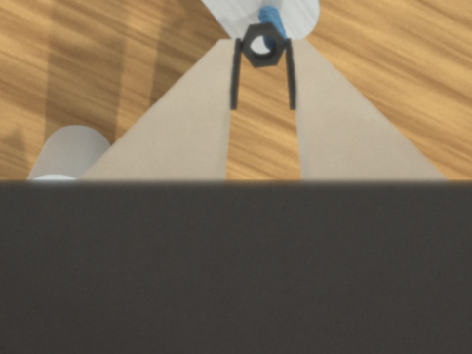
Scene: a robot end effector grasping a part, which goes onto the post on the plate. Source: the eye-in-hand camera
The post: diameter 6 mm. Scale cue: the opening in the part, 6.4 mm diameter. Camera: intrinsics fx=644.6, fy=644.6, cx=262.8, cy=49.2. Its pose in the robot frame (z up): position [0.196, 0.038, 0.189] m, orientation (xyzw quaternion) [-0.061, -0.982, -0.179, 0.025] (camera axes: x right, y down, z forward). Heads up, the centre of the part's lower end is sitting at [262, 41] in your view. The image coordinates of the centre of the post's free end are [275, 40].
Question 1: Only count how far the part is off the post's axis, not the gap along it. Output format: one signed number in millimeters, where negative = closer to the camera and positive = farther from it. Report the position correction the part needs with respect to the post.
1
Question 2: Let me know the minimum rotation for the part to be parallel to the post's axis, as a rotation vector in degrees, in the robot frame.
[0, 0, 0]
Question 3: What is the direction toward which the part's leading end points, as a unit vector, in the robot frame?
[0.00, 0.00, -1.00]
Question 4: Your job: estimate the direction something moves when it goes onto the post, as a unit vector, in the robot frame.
[0.00, 0.00, -1.00]
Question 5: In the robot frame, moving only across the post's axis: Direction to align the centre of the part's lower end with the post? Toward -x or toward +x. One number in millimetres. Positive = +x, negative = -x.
-3
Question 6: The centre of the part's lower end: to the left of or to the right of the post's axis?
Left
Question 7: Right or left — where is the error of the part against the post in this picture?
Left
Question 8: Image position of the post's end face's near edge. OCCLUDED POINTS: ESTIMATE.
[273, 30]
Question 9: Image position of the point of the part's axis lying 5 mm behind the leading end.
[263, 48]
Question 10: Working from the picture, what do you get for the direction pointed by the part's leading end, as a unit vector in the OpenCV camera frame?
[-0.07, -0.35, 0.93]
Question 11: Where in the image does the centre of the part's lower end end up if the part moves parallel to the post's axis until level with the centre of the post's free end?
[262, 41]
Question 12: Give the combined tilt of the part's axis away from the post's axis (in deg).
0.0
